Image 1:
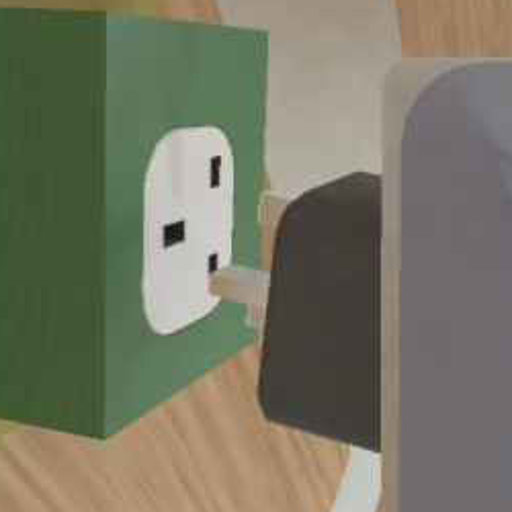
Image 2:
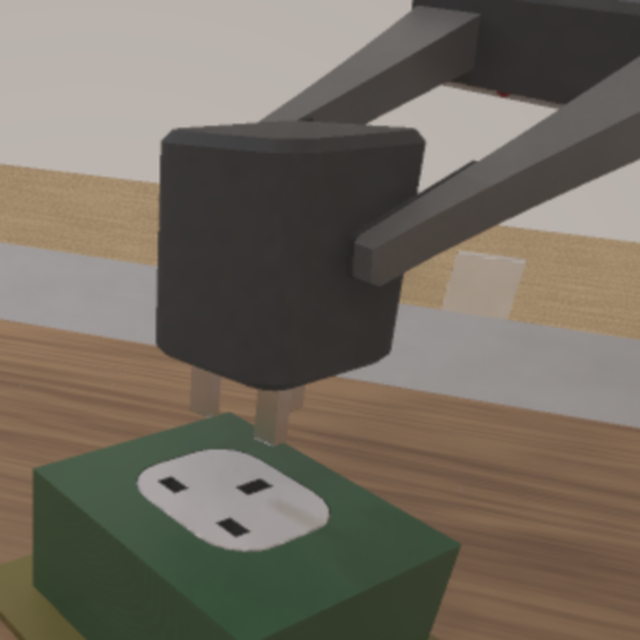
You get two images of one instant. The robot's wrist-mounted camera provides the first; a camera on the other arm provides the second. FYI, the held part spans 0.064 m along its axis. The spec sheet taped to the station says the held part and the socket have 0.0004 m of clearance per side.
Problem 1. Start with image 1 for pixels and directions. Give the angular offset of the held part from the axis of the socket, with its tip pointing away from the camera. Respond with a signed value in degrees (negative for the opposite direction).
-1
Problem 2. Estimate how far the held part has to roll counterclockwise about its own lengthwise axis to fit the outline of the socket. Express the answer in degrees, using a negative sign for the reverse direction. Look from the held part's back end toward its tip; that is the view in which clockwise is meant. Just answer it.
-1
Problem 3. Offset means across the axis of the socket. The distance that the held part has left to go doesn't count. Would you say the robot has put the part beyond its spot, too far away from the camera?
No
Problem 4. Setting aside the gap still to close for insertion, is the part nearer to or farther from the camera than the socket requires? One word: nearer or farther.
nearer
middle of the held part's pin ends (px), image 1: (235, 268)
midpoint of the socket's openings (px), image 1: (192, 227)
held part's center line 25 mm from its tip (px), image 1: (355, 297)
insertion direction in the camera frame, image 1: [-0.95, -0.10, 0.30]
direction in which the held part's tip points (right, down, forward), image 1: [-0.94, -0.19, 0.28]
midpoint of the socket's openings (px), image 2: (231, 494)
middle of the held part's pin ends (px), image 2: (263, 417)
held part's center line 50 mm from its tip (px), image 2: (284, 198)
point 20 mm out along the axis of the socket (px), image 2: (243, 420)
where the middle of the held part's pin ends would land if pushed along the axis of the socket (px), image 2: (253, 474)
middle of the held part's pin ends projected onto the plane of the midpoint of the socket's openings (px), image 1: (163, 259)
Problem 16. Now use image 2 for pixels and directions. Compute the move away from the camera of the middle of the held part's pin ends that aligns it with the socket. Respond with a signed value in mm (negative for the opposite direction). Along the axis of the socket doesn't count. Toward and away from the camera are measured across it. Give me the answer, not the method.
-11.6
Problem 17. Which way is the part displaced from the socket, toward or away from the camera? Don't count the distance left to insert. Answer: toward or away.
away
